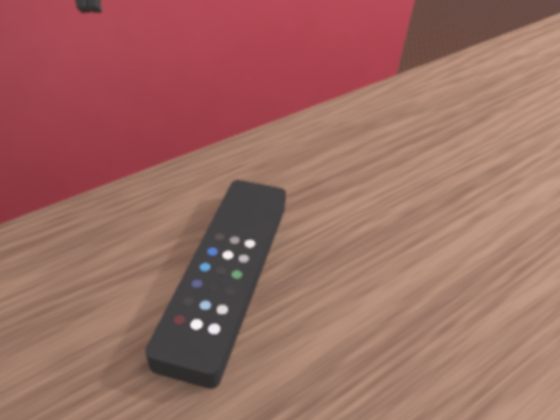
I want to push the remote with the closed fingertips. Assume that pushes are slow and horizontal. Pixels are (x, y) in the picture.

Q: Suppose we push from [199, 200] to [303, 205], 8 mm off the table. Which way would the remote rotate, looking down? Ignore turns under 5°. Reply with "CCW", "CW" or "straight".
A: CW
